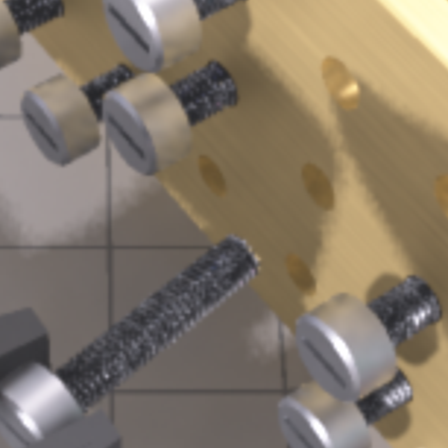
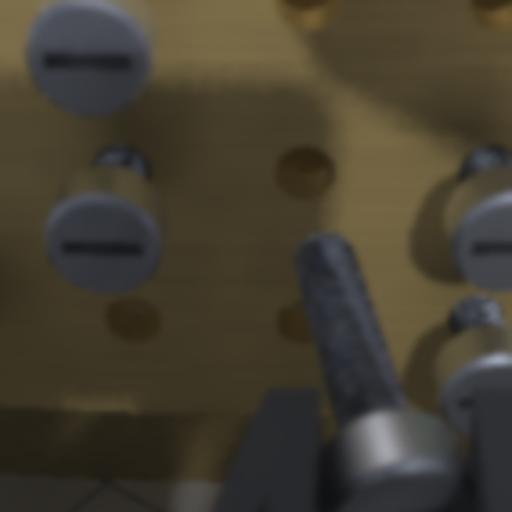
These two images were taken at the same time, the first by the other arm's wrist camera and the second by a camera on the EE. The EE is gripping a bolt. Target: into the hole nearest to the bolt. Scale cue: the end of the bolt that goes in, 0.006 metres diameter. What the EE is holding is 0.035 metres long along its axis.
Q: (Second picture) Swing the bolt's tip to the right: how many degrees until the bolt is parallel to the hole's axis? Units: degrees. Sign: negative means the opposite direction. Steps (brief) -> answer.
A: Tip at (323, 255)
30 mm back along its center line: (389, 472)
If it were straight, that would be at (336, 474)
The difference has a component of 53.7 px to the right
At about 13.45 px/mm, that's 53.7 / 13.45 = 4.0 mm
Its tail end leans asin(4.0 / 30) = 8° that way, so its tip points to the left
Final answer: 8
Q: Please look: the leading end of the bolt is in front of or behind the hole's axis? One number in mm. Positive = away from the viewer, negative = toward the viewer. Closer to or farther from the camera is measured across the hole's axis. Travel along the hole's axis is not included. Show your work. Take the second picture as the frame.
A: The second picture: tip at (323, 255), hole at (305, 173)
The first picture: tip at (243, 254), hole at (318, 187)
Let g be the gap along the axis, d the offset away from the second picture's camera, and s the offset to the right in the second picture
s ≈ 1.5 mm
In the second picture it looks 7.9 mm out along the axis: 0.49 g + 0.87 d - 0.01 s = 7.9
In the first picture it looks 11.5 mm out along the axis: 0.89 g + 0.39 d - 0.22 s = 11.5
Solving: g = 12.4 mm, d = 2.1 mm
Final answer: 2.1
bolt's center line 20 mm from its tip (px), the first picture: (118, 353)
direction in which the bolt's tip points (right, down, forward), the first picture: [0.72, -0.58, 0.39]
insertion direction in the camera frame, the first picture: [0.80, -0.48, 0.34]
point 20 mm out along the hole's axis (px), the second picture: (308, 283)
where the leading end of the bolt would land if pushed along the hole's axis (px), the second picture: (320, 190)
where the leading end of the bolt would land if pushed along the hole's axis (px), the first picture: (324, 206)
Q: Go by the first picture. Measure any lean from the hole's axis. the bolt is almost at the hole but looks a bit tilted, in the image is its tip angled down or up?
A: its tip is angled up.
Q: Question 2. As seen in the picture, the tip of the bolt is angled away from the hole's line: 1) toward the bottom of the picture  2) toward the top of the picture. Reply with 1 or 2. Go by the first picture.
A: 2
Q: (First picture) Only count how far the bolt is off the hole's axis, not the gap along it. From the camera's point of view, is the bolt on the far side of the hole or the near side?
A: The far side
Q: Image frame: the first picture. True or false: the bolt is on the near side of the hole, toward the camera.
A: False
